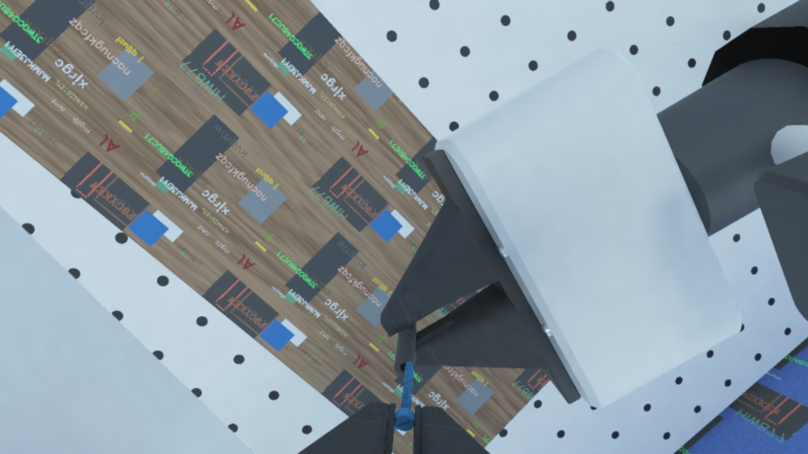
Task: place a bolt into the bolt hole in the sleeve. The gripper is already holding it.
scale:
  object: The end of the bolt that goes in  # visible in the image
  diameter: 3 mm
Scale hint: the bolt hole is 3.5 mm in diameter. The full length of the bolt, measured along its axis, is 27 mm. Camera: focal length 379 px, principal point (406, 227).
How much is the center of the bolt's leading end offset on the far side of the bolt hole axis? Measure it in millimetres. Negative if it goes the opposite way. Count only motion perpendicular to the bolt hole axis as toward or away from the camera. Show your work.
Tip at (409, 364), bolt hole at (404, 367)
Gap along the axis ≈ 0.2 mm
Pushed straight in, it lands at (409, 364)
Its miss has a component of 3.4 px to the near side
Scale that way ≈ 2.54 px/mm
Offset = 3.4 / 2.54 = 1.3 mm
Answer: -1.3
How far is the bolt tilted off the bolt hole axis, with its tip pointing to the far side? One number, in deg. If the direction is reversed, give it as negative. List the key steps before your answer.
If it were straight, the bolt would be seen about 34° from end-on
It's seen about 35° from end-on
Its rear end leans 35 - 34 = 1° to the far side, so its tip points to the near side
Answer: -1
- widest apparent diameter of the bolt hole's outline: 10 px
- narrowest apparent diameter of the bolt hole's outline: 9 px
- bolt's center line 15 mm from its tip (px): (407, 394)
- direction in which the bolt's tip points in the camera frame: [0.07, -0.26, 0.96]
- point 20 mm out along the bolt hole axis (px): (401, 408)
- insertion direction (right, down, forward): [0.04, -0.25, 0.97]
